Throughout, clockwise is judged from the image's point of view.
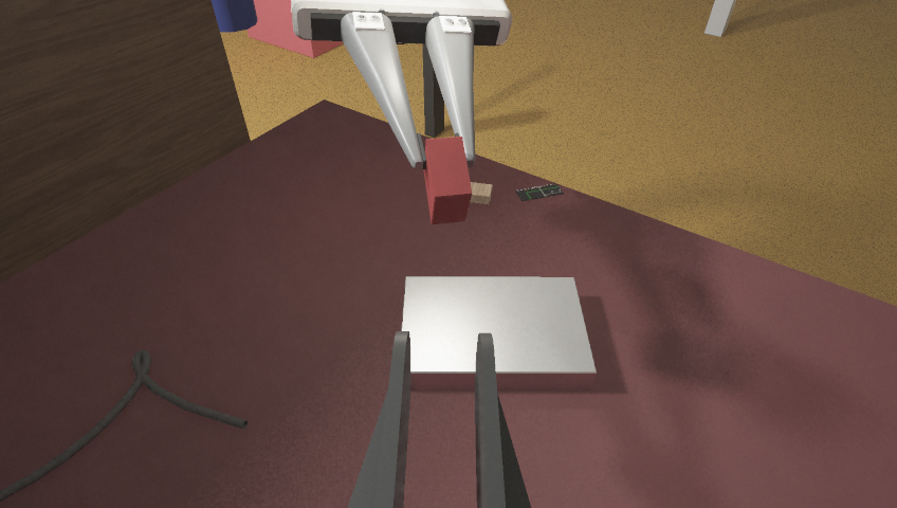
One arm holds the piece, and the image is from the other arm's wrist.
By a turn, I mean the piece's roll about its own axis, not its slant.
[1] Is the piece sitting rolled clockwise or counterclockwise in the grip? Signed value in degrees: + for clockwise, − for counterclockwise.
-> -6.8

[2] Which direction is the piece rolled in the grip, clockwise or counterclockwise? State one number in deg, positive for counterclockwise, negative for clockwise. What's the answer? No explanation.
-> 6.8
